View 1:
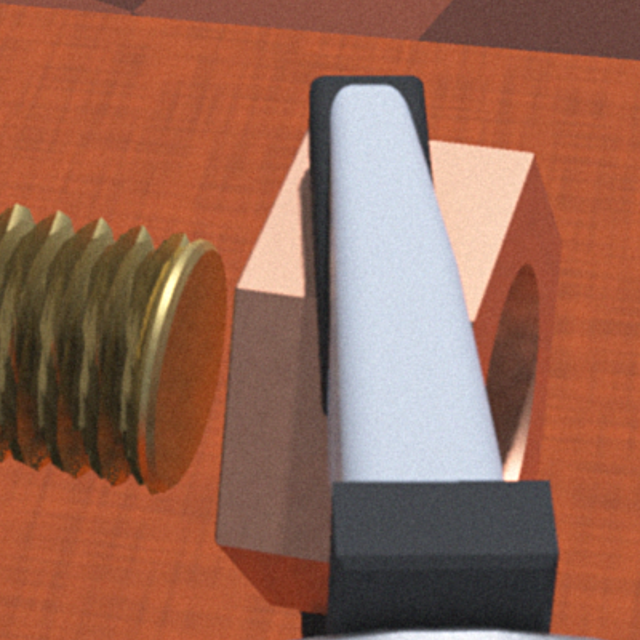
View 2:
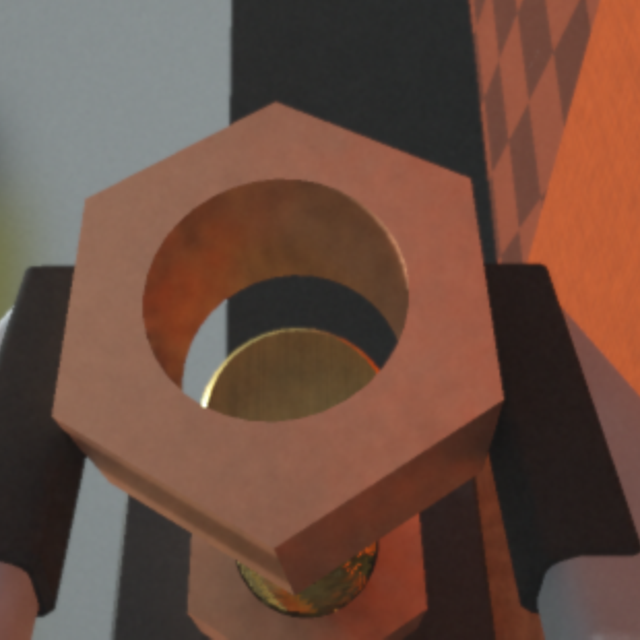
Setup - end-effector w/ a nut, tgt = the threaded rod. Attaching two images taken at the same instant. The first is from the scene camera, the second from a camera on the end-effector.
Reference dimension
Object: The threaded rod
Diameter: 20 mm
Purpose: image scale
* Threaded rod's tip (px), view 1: [192, 368]
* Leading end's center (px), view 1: [286, 369]
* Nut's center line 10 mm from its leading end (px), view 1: [416, 388]
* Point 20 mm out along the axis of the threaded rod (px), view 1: [452, 417]
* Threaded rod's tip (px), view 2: [297, 417]
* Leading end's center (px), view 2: [293, 374]
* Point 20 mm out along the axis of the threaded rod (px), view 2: [291, 328]
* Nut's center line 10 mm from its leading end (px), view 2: [283, 328]
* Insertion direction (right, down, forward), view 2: [0.03, 0.59, 0.80]
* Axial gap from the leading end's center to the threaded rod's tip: 0.007 m
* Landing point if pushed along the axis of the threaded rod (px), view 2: [295, 401]
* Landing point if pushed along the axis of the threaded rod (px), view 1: [198, 352]
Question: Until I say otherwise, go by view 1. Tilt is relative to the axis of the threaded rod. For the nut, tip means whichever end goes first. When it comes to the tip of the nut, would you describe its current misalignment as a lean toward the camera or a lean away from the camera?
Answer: Away
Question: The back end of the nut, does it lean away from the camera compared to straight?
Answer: No
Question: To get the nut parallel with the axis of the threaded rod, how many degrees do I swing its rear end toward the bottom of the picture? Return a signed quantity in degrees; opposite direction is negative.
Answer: 2
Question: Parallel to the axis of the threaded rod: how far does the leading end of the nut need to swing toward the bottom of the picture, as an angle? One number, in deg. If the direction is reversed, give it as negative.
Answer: -2
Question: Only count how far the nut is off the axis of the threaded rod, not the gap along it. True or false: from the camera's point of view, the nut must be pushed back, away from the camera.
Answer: False
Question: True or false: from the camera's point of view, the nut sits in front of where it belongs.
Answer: False
